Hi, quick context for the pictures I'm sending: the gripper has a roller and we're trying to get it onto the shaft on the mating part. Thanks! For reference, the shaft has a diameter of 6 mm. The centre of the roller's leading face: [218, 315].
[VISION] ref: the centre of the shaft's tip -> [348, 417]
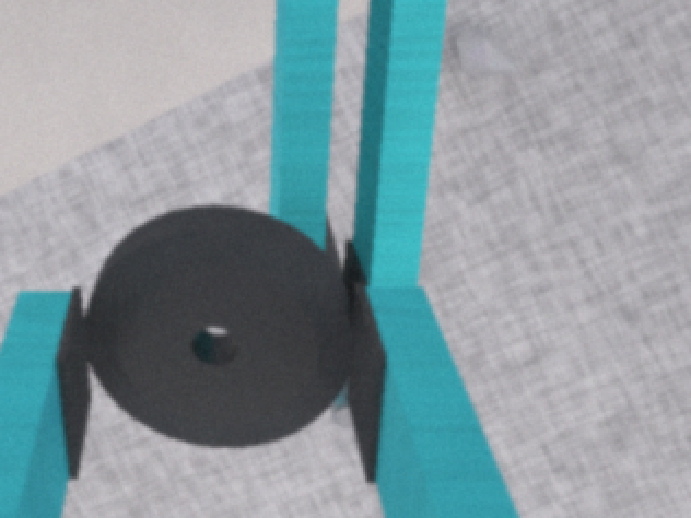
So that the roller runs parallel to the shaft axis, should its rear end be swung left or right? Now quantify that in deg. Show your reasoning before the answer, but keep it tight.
Leading end at [218, 315]
10 mm back along its center line: [214, 350]
If it were straight, that would be at [219, 348]
The difference has a component of 5.9 px left
At about 6.12 px/mm, that's 5.9 / 6.12 = 1.0 mm
Its rear end leans asin(1.0 / 10) = 6° that way, so its leading end points right
Final answer: Right, 6 degrees

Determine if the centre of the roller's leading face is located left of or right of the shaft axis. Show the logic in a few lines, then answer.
Leading end at [218, 315], shaft at [348, 417]
Gap along the axis ≈ 5.4 mm
Pushed straight on, it lands at [218, 299]
Its miss has a component of 112.4 px left
Scale that way ≈ 5.54 px/mm
Offset = 112.4 / 5.54 = 20.3 mm
Final answer: Left

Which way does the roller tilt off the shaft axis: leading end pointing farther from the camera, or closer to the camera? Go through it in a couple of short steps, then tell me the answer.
Leading end at [218, 315]
10 mm back along its center line: [214, 350]
If it were straight, that would be at [219, 348]
The difference has a component of 1.3 px farther from the camera
At about 5.1 px/mm, that's 1.3 / 5.1 = 0.3 mm
Its rear end leans asin(0.3 / 10) = 2° that way, so its leading end points closer to the camera
Final answer: Closer

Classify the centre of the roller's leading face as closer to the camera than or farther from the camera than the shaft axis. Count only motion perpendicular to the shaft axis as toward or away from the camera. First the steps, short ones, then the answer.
Leading end at [218, 315], shaft at [348, 417]
Gap along the axis ≈ 5.4 mm
Pushed straight on, it lands at [218, 299]
Its miss has a component of 131.7 px closer to the camera
Scale that way ≈ 4.49 px/mm
Offset = 131.7 / 4.49 = 29.3 mm
Final answer: Closer
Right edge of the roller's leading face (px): [350, 306]
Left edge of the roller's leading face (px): [96, 324]
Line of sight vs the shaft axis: 39 degrees
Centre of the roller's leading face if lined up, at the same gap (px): [352, 436]
